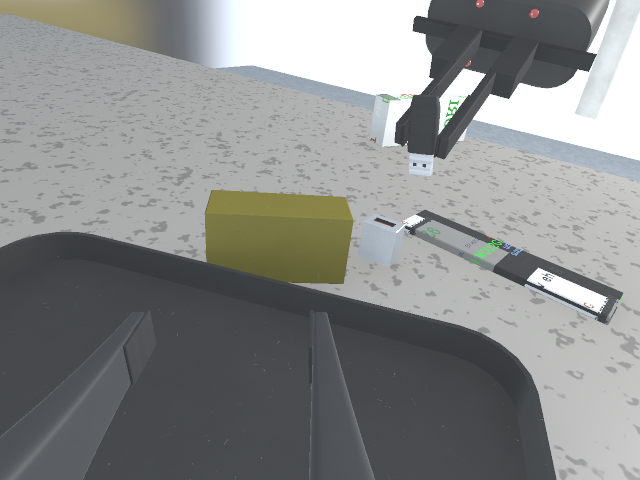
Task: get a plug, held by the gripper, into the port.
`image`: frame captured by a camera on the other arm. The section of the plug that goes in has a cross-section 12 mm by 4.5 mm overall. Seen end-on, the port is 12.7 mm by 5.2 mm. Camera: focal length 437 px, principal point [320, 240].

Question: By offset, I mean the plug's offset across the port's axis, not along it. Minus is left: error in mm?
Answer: 13.8 mm

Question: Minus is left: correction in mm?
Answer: -13.8 mm

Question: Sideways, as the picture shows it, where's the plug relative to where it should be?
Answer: Too far right

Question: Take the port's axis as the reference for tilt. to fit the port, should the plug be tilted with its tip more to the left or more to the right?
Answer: left

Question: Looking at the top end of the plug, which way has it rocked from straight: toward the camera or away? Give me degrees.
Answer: Away from the camera, 3°
